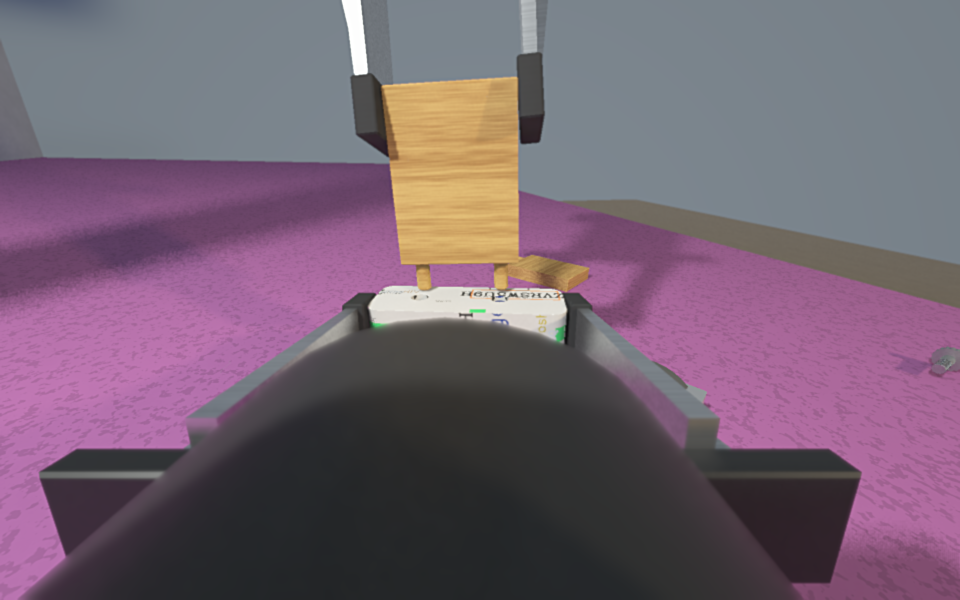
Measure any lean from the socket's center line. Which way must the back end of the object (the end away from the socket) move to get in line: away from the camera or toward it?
Toward it

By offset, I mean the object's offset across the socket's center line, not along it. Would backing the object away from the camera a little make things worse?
Yes

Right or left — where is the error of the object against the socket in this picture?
Right

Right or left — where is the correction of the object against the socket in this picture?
Left

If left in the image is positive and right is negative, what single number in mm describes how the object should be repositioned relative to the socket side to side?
+1.2 mm
